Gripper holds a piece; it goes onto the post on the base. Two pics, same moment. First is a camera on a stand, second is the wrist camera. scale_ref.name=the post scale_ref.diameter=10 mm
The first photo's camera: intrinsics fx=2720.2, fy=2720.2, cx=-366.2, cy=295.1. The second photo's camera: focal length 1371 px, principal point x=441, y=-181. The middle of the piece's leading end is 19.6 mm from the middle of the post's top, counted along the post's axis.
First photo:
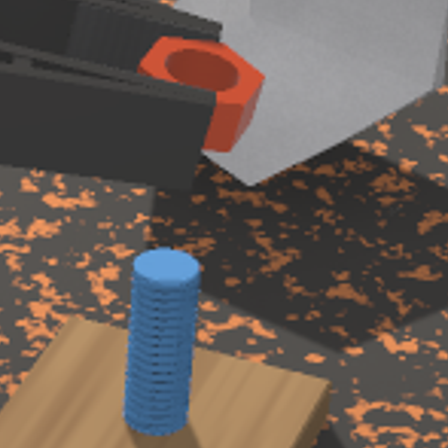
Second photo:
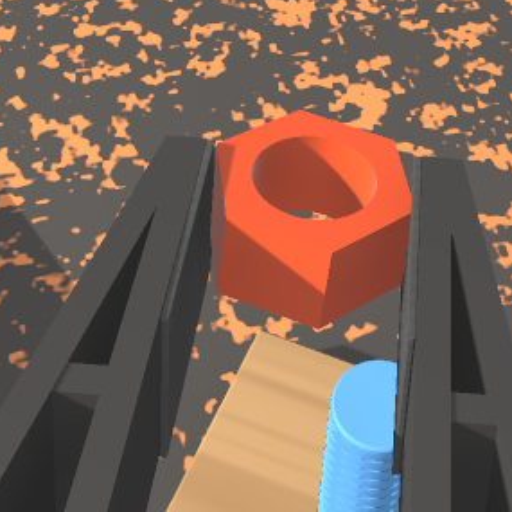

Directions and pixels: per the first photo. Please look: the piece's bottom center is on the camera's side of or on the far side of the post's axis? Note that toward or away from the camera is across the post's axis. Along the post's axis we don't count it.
far side
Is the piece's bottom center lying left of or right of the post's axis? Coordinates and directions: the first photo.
right
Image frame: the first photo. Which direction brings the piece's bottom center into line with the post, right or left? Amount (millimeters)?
left, 1.4 mm
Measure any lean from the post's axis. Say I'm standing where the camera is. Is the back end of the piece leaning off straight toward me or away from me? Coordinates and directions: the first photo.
Toward
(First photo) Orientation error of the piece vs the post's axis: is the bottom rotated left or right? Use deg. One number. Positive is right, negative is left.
-10.1
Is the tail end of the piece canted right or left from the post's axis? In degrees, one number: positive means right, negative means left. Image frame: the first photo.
+10.1
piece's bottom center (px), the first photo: x=187, y=119
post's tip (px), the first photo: x=166, y=265
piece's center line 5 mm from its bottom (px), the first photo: x=196, y=90
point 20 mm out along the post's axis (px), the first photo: x=176, y=146
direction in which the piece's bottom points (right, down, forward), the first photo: [-0.12, 0.78, 0.61]
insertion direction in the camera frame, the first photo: [0.04, 0.83, 0.55]
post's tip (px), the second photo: x=381, y=402
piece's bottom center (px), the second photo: x=302, y=252
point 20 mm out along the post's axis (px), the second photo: x=401, y=271
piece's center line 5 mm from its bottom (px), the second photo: x=309, y=208
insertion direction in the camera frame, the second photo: [-0.12, 0.82, 0.56]
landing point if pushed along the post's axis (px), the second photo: x=290, y=382
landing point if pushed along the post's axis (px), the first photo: x=178, y=234
